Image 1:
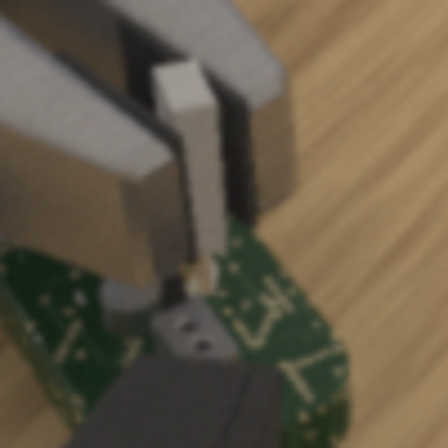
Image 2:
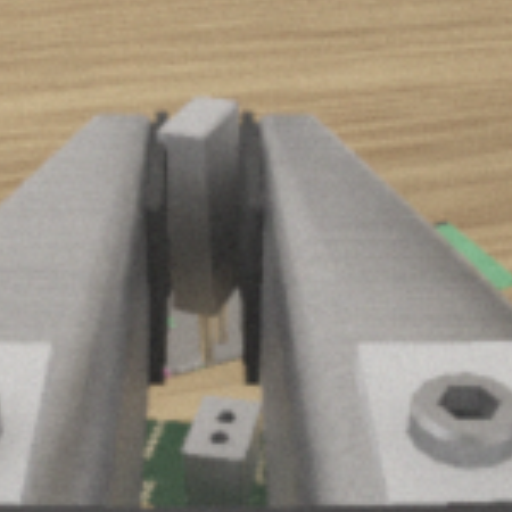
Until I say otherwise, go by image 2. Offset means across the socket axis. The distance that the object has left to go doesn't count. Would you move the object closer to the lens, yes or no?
Yes
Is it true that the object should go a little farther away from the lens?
No
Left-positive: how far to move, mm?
-1 mm
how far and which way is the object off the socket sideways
1 mm left
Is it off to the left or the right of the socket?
left
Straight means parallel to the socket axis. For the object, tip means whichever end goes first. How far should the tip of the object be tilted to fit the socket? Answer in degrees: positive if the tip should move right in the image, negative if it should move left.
-2°
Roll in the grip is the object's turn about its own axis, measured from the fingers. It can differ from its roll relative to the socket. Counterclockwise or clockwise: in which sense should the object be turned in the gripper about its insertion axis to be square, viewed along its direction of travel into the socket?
Counterclockwise
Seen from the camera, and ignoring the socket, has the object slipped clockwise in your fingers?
Yes
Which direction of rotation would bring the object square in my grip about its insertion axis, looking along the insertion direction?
Counterclockwise
